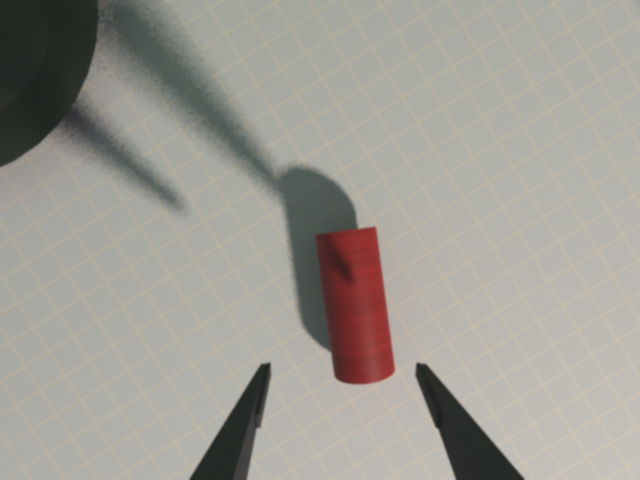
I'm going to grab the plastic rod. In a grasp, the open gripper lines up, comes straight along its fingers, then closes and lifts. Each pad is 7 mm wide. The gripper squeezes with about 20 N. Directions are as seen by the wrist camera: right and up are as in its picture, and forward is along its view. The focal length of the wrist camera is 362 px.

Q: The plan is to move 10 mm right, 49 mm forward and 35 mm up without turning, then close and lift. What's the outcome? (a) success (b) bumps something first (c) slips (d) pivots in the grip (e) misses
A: a

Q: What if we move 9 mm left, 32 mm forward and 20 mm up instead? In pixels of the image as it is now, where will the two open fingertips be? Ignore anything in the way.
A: [263, 310] and [383, 311]

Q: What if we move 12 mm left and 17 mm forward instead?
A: [250, 356] and [381, 356]

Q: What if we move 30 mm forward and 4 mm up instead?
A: [278, 340] and [400, 341]

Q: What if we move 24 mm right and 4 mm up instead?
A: [324, 359] and [468, 360]
